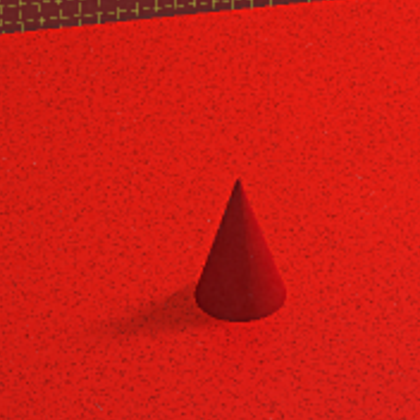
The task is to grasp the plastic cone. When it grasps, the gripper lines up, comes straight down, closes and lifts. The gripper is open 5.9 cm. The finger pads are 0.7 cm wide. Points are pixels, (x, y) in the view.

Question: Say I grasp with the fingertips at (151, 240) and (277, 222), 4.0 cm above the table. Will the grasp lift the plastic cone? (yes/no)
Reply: yes
